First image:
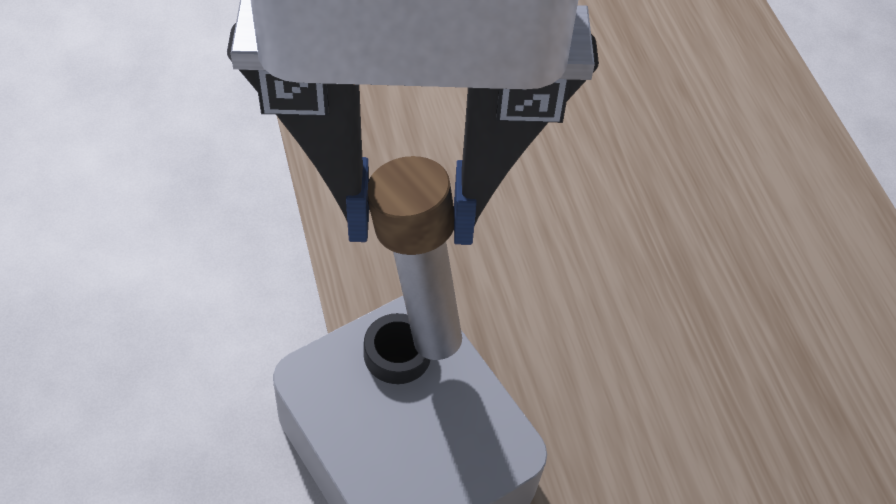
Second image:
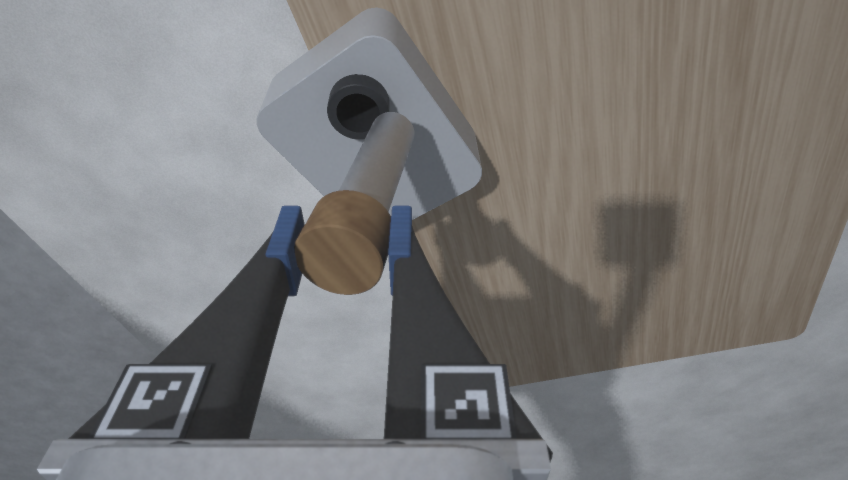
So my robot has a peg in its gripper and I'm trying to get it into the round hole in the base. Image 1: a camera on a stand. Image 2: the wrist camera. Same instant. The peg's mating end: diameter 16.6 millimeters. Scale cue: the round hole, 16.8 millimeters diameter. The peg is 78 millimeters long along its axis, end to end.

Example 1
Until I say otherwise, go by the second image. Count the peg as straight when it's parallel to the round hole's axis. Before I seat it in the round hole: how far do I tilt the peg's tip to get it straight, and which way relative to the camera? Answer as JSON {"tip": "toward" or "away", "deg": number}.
{"tip": "toward", "deg": 3.7}
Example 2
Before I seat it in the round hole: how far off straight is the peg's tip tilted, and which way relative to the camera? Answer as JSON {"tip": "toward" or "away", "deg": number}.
{"tip": "away", "deg": 3.7}
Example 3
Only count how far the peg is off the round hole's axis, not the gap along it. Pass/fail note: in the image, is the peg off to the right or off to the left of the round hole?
Off to the right
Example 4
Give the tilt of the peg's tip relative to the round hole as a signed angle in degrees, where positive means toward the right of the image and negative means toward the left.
+10.5°
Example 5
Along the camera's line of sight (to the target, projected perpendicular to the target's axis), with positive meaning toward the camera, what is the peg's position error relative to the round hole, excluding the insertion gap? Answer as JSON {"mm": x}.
{"mm": -1.7}
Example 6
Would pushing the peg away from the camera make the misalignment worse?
Yes
